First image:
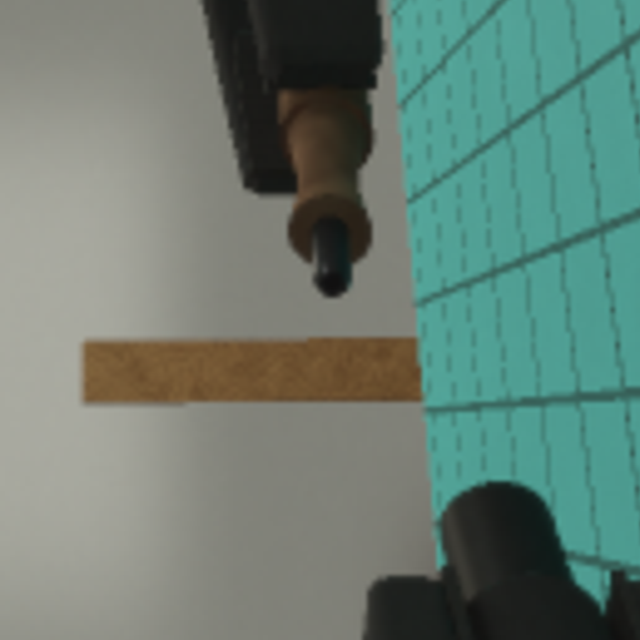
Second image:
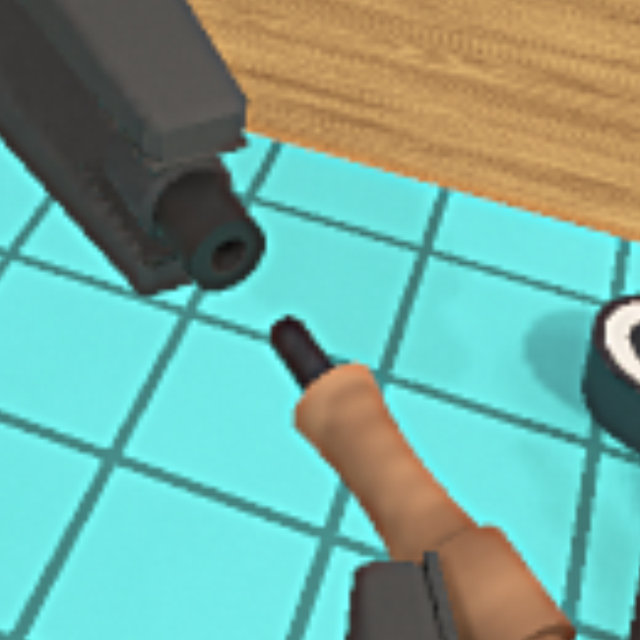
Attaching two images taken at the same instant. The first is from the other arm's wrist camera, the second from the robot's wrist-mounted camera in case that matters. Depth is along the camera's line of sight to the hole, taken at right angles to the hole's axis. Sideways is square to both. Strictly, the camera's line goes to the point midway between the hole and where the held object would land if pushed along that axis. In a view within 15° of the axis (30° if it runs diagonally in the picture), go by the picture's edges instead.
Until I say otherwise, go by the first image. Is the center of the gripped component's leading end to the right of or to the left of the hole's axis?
left
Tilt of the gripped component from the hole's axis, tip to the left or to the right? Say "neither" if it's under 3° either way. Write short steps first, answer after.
Tip at [332, 285]
30 mm back along its center line: [326, 142]
If it were straight, that would be at [298, 130]
The difference has a component of 24.6 px to the right
At about 7.73 px/mm, that's 24.6 / 7.73 = 3.2 mm
Its tail end leans asin(3.2 / 30) = 6° that way, so its tip points to the left
Final answer: left
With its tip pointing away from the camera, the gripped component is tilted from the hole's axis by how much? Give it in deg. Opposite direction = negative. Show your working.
Tip at [332, 285]
30 mm back along its center line: [326, 142]
If it were straight, that would be at [298, 130]
The difference has a component of 16.9 px further from the camera
At about 6.69 px/mm, that's 16.9 / 6.69 = 2.5 mm
Its tail end leans asin(2.5 / 30) = 5° that way, so its tip points nearer to the camera
Final answer: -5
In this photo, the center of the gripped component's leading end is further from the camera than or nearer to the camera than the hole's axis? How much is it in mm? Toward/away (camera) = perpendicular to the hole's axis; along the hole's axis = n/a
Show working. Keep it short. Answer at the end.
The first image: tip at [332, 285], hole at [495, 527]
The second image: tip at [281, 326], hole at [228, 256]
Let g be the gap along the axis, d the offset away from the first image's camera, and s the offset to the right in the first image
s ≈ -9.9 mm
In the first image it looks 26.2 mm out along the axis: 0.73 g - 0.68 d - 0.03 s = 26.2
In the second image it looks 9.3 mm out along the axis: 0.76 g + 0.49 d + 0.43 s = 9.3
Solving: g = 25.1 mm, d = -11.2 mm
Final answer: 11.2 mm nearer
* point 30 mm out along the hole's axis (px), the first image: [430, 314]
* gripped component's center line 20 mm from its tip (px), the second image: [386, 477]
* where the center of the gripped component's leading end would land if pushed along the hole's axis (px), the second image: [181, 190]
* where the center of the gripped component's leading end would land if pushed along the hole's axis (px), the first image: [370, 461]
